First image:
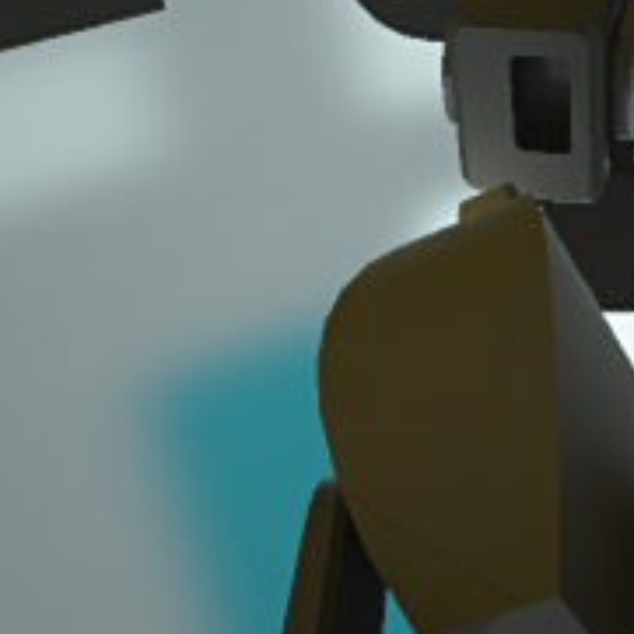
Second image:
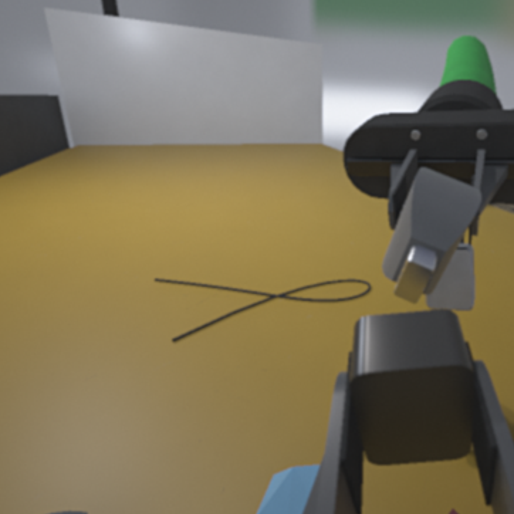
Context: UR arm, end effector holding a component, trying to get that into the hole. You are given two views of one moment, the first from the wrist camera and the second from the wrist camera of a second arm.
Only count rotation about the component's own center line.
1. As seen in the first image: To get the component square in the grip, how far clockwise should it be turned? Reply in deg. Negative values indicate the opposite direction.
22.6

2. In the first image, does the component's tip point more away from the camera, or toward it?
Away

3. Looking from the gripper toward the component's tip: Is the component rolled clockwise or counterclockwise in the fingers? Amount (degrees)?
Counterclockwise, 22.6 deg
